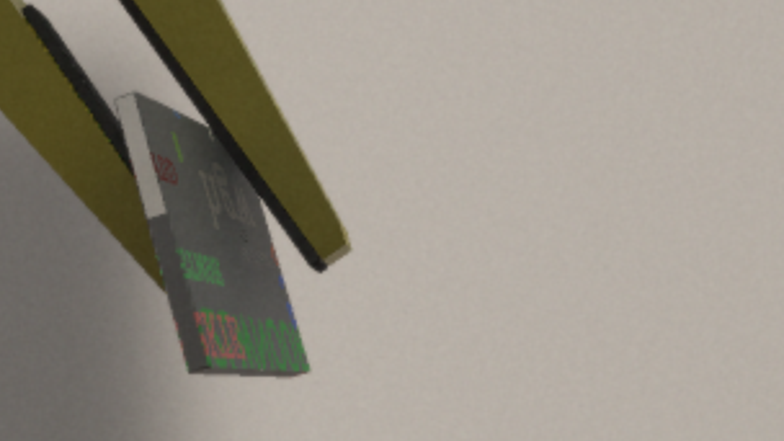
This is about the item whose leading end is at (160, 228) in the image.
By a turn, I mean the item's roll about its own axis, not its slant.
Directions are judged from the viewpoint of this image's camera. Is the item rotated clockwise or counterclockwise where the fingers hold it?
Clockwise
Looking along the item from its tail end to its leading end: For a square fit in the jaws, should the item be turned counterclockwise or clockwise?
Clockwise
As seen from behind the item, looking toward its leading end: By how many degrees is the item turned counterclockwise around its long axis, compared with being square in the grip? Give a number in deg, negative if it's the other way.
19
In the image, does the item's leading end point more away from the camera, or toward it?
Toward
